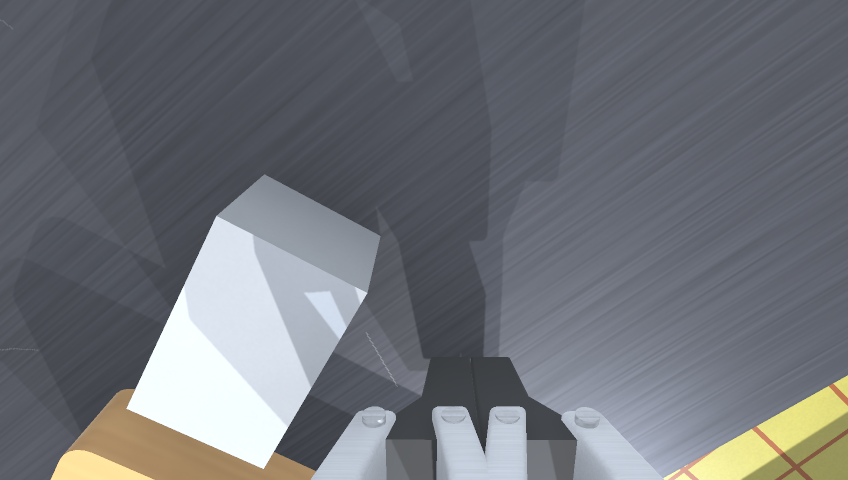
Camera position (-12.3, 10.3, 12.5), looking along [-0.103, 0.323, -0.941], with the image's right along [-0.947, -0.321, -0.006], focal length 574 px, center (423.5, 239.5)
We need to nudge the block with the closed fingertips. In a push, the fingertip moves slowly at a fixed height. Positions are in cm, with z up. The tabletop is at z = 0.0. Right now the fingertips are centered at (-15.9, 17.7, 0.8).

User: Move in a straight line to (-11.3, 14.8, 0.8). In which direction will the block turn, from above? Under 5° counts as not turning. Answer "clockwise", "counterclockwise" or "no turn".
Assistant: counterclockwise
